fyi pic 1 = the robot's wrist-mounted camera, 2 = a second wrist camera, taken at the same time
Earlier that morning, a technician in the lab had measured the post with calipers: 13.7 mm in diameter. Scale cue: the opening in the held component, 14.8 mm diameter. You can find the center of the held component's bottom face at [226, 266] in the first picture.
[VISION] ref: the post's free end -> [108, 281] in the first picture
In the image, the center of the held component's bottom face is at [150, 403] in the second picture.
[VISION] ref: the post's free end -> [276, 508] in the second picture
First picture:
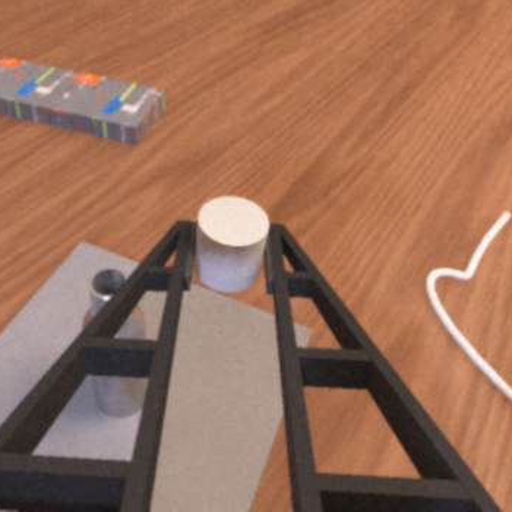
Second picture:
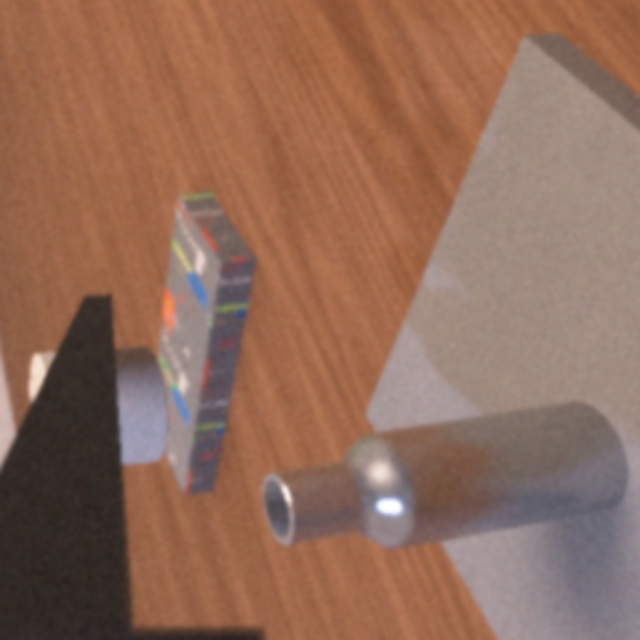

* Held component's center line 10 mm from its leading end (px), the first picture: [230, 240]
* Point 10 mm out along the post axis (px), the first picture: [106, 261]
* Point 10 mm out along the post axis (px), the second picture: [228, 517]
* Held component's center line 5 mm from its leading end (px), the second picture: [119, 405]
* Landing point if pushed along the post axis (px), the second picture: [336, 376]
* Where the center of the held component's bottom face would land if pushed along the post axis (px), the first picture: [220, 335]
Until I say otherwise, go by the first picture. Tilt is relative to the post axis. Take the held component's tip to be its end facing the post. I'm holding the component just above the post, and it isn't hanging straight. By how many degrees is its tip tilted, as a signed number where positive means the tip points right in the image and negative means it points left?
-3°
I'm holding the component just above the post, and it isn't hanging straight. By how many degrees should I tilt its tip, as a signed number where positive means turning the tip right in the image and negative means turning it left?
3°
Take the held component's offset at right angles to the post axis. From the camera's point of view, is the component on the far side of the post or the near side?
The near side
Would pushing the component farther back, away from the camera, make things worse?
No
